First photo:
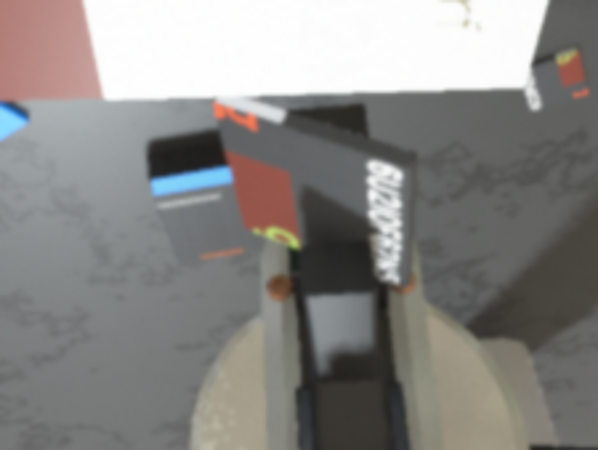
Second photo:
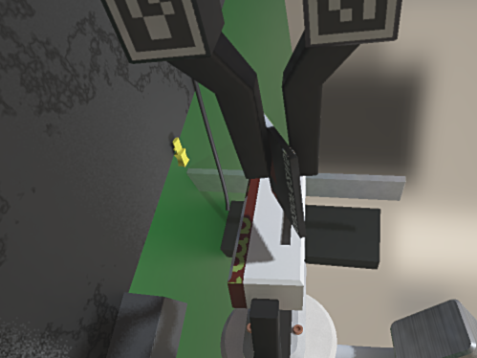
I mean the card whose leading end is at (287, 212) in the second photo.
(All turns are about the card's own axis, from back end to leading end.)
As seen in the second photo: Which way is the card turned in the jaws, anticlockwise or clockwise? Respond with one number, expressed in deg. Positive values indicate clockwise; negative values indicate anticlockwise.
-26
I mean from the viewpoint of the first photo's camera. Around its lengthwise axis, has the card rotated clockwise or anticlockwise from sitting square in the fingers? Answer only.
Clockwise
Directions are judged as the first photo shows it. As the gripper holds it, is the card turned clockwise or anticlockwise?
Clockwise
